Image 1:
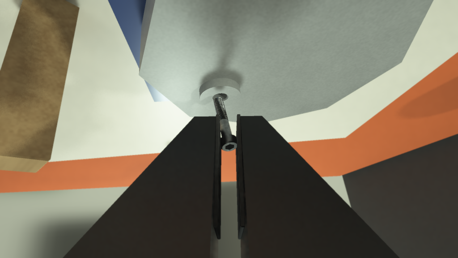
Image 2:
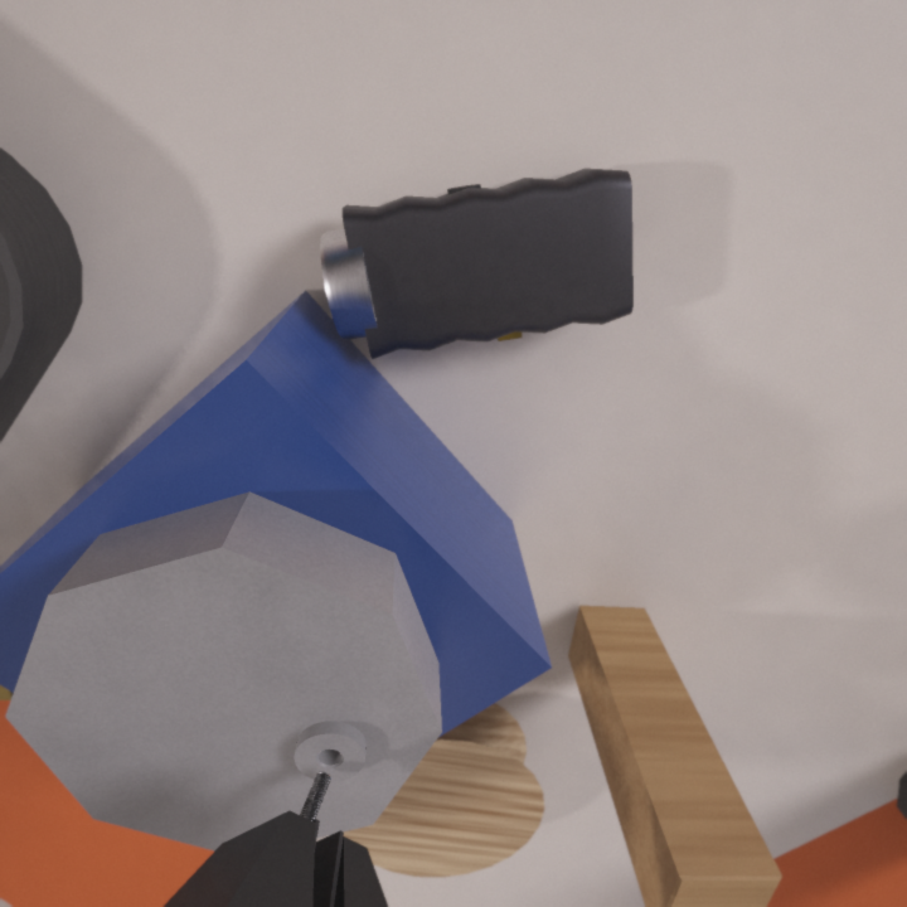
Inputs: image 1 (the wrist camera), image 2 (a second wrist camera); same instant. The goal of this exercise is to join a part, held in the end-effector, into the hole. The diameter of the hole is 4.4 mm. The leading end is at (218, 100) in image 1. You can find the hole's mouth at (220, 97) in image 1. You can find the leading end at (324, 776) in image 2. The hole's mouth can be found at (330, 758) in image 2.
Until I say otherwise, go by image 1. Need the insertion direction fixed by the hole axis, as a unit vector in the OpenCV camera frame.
[-0.10, -0.92, 0.38]
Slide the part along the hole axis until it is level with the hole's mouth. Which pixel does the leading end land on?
(217, 94)
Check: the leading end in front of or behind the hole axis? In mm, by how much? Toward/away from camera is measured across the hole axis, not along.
In front, 2 mm
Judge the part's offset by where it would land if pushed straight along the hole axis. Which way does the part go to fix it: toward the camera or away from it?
Away from the camera, 2 mm.
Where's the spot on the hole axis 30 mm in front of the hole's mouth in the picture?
(229, 193)
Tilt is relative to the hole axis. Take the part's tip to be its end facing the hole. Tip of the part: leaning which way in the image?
Left
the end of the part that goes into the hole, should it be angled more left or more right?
right
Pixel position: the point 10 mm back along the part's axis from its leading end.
(224, 124)
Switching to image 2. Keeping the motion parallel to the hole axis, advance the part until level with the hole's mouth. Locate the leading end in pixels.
(325, 766)
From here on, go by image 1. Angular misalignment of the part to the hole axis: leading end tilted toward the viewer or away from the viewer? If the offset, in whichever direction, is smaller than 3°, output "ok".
Away
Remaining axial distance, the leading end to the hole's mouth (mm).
2 mm
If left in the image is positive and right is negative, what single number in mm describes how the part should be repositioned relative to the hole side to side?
-1 mm
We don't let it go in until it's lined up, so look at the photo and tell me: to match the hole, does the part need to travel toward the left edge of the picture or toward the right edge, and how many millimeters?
Toward the right edge, 1 mm
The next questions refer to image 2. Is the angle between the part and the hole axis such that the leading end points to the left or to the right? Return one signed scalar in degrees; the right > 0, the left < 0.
14
